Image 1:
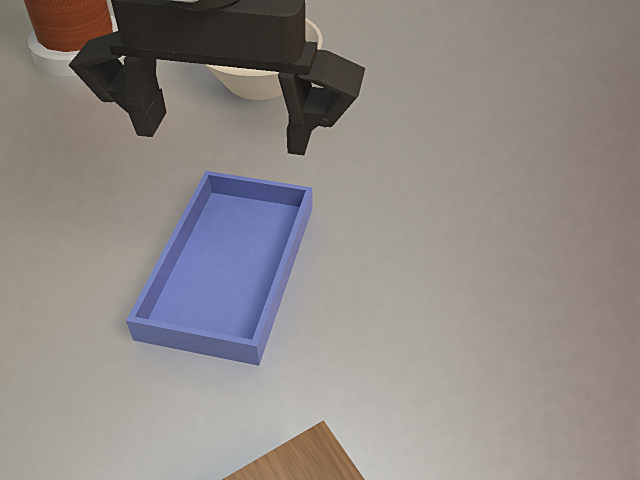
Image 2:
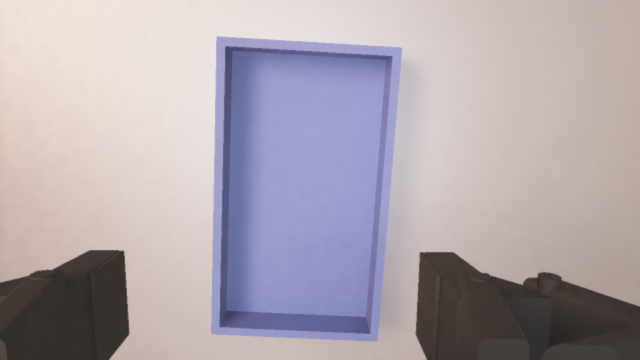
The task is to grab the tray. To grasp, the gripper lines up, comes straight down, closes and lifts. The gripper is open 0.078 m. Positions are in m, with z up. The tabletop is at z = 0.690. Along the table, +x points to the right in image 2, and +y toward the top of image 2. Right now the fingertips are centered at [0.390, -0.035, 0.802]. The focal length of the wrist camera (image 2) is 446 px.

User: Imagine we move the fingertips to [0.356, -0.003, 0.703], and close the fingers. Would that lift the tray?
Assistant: Yes

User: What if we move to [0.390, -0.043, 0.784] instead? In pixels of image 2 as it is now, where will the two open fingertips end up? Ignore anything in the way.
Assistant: [152, 292] and [403, 293]

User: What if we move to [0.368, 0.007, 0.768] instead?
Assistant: [91, 129] and [330, 131]
